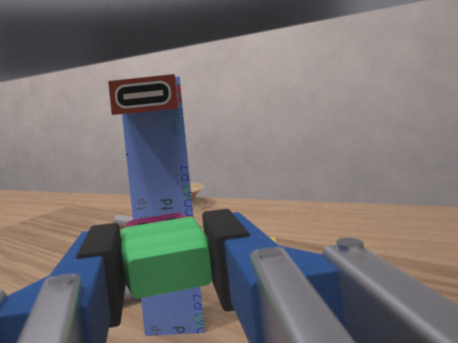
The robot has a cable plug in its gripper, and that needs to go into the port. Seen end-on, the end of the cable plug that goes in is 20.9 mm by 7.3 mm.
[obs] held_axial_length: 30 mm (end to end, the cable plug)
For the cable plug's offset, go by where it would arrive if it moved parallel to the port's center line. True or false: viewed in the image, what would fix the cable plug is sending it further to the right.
False
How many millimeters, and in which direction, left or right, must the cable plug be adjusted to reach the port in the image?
7.9 mm, left
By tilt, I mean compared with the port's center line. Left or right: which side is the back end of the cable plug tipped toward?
Right
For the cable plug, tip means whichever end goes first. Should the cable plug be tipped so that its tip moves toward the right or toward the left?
Its tip should move toward the right.
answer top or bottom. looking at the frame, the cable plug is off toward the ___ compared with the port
bottom
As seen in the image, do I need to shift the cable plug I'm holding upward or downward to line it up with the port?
upward
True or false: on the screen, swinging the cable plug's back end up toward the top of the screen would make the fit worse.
False
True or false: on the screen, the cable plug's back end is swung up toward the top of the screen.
False
